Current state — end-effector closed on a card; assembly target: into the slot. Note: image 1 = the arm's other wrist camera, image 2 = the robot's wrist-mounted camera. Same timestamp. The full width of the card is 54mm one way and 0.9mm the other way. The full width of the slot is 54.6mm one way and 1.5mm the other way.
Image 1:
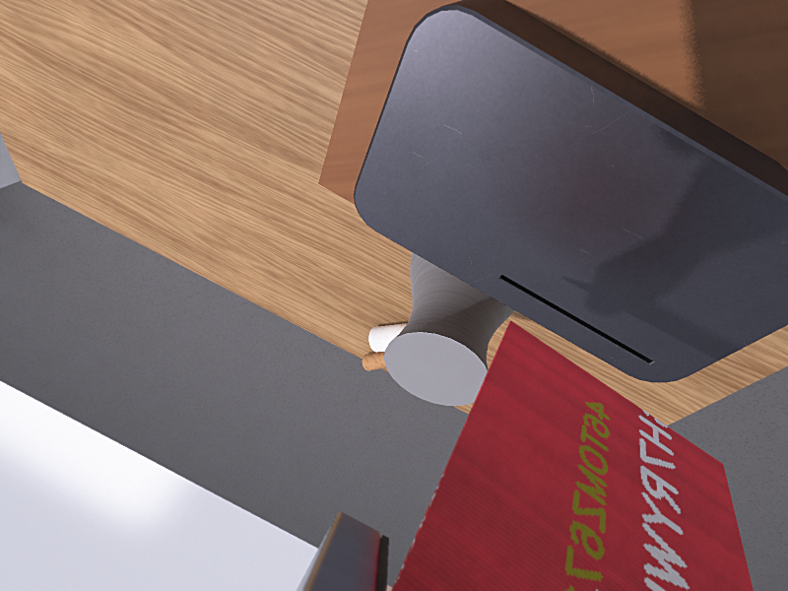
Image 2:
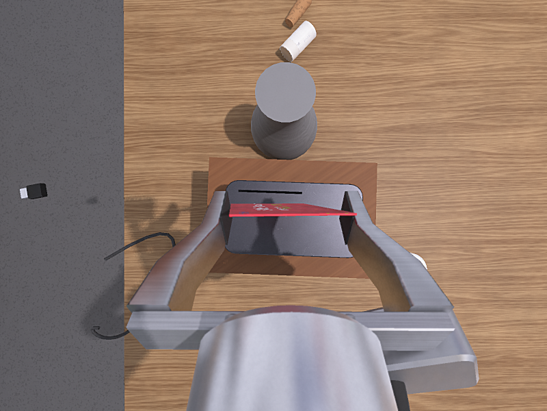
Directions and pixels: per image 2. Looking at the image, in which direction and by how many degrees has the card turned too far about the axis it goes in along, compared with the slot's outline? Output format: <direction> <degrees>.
counterclockwise 2
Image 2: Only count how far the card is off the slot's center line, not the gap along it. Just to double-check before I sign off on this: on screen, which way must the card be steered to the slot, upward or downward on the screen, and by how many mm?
Upward, 11.4 mm
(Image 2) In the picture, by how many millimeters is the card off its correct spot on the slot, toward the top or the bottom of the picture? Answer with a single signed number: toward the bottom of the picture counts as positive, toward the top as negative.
+11.4 mm
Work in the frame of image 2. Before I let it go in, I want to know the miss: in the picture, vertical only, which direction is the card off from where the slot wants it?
Down
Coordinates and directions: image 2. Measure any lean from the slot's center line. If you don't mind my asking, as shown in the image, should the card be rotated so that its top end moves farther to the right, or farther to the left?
Its top end should move 10° farther to the left.
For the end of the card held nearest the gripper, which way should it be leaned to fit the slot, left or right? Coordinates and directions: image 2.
left
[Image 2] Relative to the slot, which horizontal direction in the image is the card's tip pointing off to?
Left
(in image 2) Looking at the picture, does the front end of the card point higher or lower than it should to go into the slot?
higher
